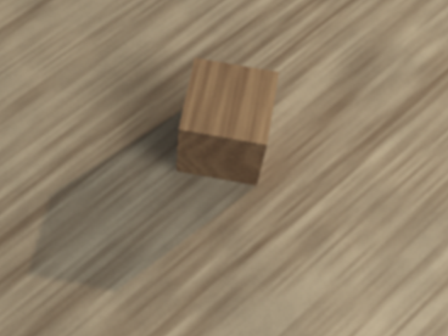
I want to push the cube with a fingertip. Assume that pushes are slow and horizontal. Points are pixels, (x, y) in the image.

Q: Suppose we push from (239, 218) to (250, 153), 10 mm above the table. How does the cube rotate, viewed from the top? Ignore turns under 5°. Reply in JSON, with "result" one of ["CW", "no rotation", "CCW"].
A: {"result": "CCW"}
